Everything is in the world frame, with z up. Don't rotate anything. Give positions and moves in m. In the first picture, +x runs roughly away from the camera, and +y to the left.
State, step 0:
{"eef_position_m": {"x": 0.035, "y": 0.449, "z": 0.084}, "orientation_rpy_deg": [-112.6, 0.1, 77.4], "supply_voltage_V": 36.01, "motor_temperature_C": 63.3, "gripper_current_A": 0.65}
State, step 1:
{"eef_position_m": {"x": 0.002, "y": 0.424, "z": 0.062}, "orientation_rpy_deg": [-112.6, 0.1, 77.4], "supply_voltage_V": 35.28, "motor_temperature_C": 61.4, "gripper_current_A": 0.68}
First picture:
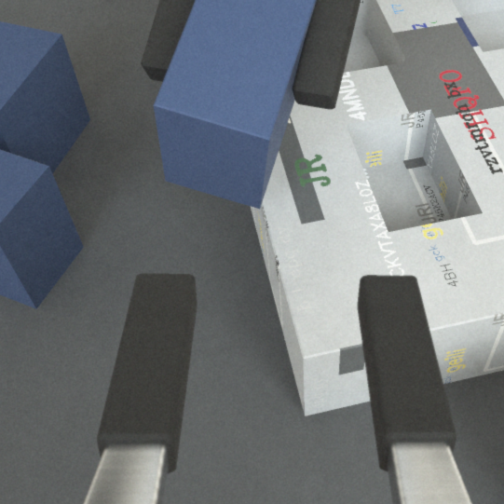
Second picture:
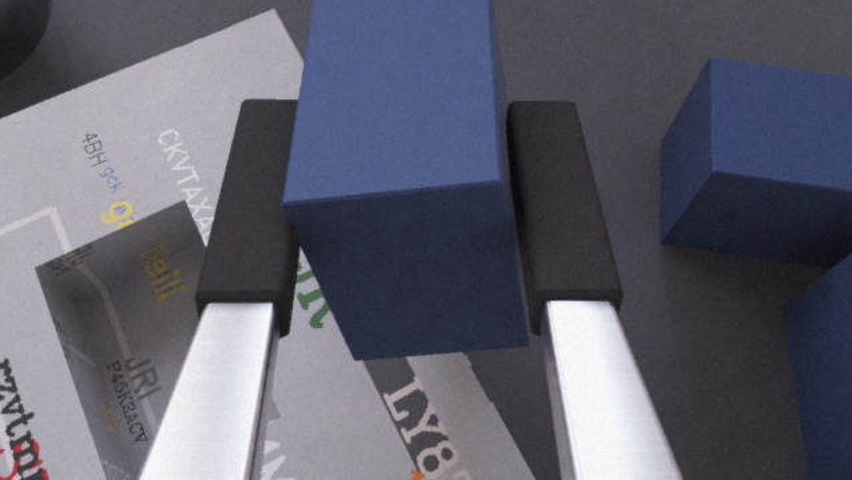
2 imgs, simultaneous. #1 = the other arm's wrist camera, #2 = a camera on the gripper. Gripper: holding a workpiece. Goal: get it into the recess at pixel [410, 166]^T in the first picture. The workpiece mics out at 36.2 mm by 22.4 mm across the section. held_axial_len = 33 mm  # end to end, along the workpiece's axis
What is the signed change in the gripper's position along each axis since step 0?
{"x": -0.033, "y": -0.025, "z": -0.022}

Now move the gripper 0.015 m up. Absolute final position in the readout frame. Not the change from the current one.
{"x": 0.002, "y": 0.424, "z": 0.077}

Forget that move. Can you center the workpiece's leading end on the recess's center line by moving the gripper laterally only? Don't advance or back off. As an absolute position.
{"x": 0.003, "y": 0.381, "z": 0.062}
